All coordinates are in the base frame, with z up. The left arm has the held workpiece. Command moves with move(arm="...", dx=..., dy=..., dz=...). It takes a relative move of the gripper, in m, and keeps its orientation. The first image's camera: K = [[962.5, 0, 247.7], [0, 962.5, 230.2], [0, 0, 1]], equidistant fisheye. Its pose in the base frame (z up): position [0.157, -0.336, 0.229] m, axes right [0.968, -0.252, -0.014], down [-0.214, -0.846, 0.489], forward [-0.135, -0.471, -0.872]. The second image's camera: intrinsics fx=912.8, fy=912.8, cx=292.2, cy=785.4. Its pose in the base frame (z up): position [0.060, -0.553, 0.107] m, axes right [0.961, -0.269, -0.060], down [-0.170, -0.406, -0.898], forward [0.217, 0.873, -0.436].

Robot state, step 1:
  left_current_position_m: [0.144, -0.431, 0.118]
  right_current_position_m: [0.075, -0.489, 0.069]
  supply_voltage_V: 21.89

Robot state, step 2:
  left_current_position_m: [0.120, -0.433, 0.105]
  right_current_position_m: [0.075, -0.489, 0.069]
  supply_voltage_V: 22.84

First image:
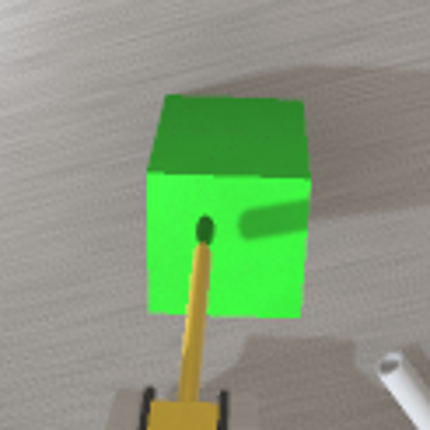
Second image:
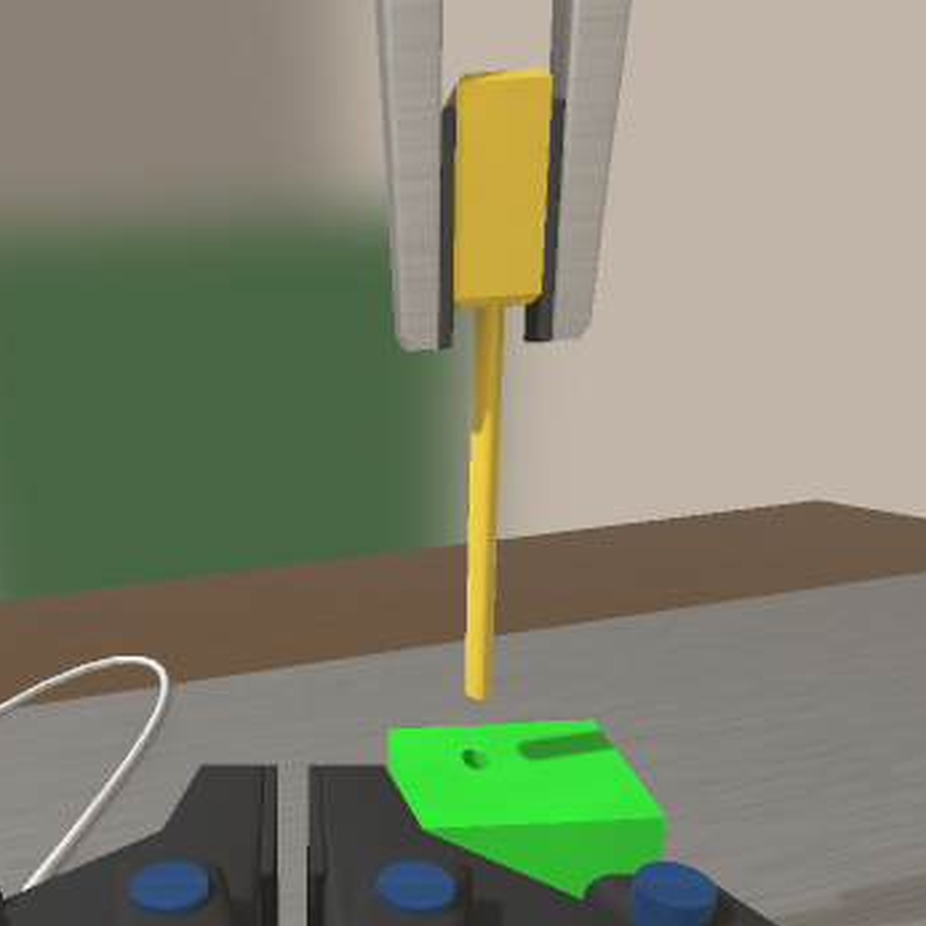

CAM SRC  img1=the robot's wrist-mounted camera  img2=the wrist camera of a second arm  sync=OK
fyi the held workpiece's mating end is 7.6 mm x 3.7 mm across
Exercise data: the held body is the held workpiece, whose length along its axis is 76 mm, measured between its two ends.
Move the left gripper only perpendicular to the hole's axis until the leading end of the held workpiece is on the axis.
move(arm="left", dx=0.000, dy=0.000, dz=0.000)

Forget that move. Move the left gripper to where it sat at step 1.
move(arm="left", dx=0.024, dy=0.002, dz=0.013)
